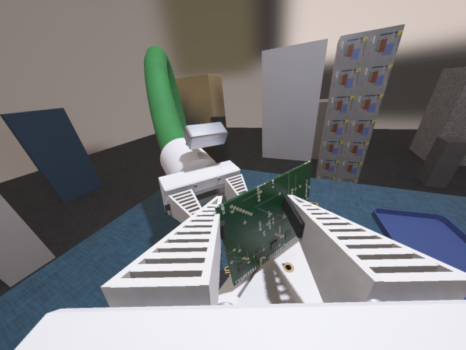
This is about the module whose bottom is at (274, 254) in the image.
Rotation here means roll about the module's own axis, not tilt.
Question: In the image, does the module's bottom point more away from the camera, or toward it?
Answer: Away
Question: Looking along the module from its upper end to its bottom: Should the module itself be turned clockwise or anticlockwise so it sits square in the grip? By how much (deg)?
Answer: Clockwise, 32°
